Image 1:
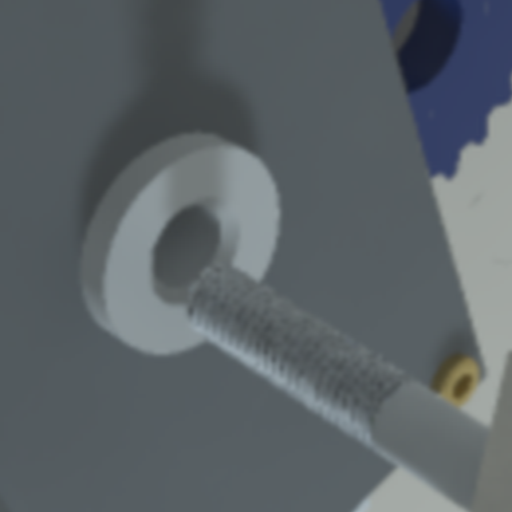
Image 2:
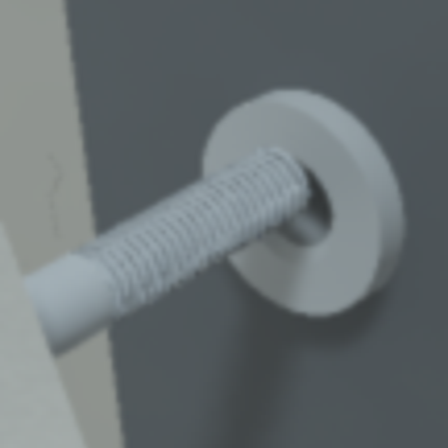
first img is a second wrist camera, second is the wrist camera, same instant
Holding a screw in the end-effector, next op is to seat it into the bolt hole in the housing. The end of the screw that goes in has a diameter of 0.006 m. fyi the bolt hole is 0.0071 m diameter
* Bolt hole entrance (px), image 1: (195, 252)
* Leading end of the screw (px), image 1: (213, 298)
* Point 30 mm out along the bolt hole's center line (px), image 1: (482, 424)
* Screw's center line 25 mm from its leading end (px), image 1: (437, 443)
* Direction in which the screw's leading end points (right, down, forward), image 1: [-0.73, -0.43, 0.53]
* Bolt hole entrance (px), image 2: (287, 209)
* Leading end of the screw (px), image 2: (278, 181)
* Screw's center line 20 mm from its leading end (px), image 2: (95, 286)
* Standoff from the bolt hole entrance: 2.0 mm
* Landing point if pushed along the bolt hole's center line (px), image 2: (295, 173)
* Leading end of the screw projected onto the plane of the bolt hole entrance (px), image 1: (197, 287)
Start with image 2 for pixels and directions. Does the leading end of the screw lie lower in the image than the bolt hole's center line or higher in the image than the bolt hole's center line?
Higher
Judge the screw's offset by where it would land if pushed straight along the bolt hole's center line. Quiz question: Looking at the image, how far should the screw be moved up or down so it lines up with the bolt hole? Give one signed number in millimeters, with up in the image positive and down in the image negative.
-2.2 mm
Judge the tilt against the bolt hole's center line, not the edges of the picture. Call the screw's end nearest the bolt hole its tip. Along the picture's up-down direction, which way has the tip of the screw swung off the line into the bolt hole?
Upward
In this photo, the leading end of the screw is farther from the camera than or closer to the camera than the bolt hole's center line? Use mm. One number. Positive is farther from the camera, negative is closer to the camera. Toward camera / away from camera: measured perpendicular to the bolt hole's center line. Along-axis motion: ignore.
-2.6
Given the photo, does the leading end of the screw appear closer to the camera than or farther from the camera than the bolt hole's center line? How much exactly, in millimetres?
Closer, 2.6 mm
